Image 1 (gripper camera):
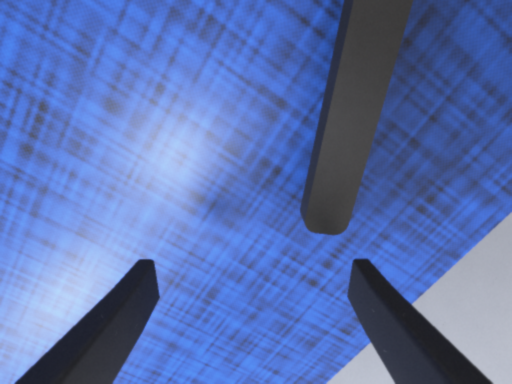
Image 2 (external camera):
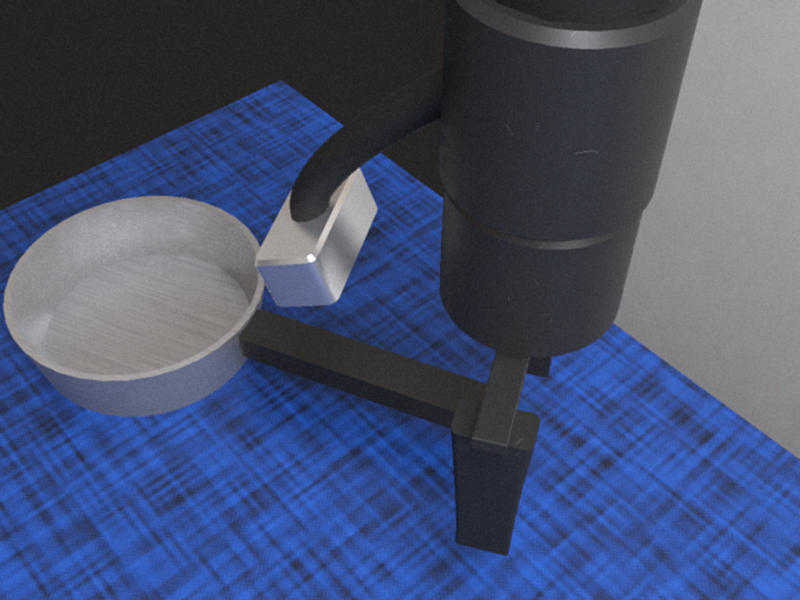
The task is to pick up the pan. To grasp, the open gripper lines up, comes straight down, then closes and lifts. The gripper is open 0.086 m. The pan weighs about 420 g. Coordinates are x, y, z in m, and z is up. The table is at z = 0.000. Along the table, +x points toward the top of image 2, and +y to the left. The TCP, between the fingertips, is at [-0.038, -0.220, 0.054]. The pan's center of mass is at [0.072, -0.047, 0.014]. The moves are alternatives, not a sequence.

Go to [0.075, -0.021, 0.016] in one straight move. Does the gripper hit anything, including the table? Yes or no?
Yes

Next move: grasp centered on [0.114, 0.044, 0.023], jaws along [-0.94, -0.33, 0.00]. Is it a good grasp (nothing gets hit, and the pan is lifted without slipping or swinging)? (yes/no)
no

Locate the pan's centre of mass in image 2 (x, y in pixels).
[163, 319]

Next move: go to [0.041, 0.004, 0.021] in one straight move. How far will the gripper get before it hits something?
About 0.132 m
